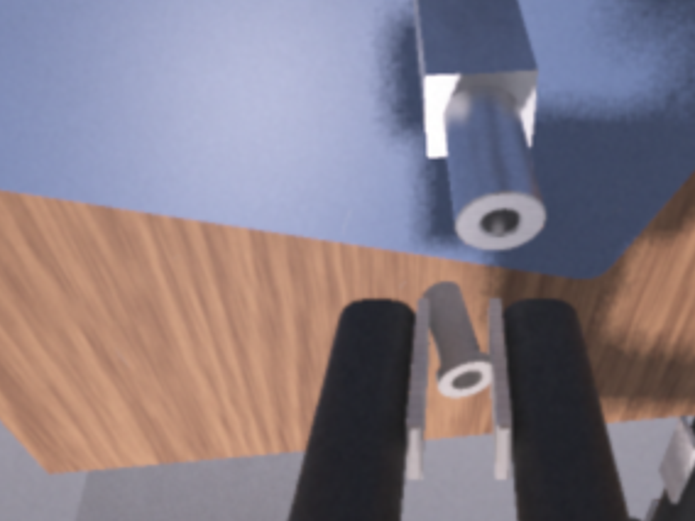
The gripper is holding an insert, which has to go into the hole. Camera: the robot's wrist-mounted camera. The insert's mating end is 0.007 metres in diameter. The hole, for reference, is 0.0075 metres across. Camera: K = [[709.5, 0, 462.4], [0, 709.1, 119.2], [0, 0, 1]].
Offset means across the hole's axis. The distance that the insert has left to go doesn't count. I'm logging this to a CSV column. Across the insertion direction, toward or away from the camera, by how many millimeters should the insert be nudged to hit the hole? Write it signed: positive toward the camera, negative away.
1.5
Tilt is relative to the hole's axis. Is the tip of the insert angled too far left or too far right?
Too far left
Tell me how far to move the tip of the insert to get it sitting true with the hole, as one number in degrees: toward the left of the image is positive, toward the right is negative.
-10°
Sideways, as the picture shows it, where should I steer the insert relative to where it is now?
Further right
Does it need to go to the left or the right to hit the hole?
right
